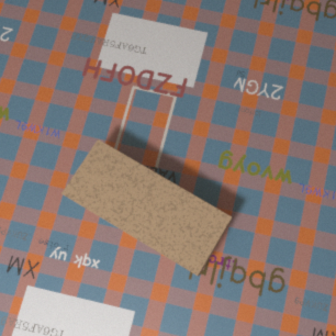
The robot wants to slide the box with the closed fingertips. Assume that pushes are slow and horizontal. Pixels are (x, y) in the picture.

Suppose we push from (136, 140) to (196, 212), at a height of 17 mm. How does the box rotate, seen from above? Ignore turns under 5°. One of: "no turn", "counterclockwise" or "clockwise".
clockwise
